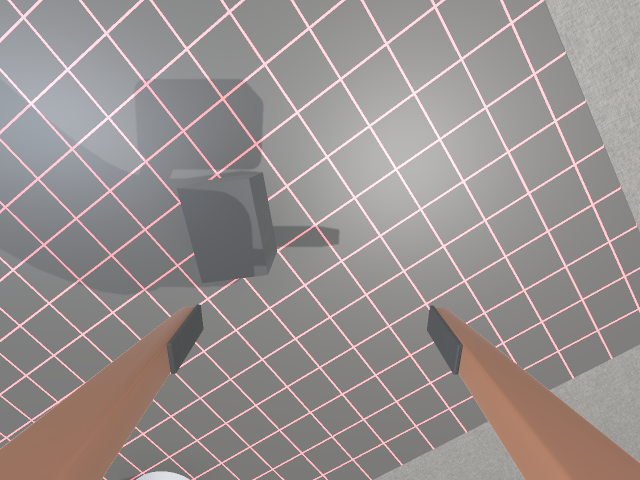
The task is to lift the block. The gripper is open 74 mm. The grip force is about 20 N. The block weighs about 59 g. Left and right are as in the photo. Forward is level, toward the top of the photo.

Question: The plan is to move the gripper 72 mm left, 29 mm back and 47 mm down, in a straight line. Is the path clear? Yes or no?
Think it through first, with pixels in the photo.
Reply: Path of the gripper's tip: [315, 317] to [172, 319]
Height above the table: 95 mm to 48 mm
Nothing is in the way.
Answer: Yes
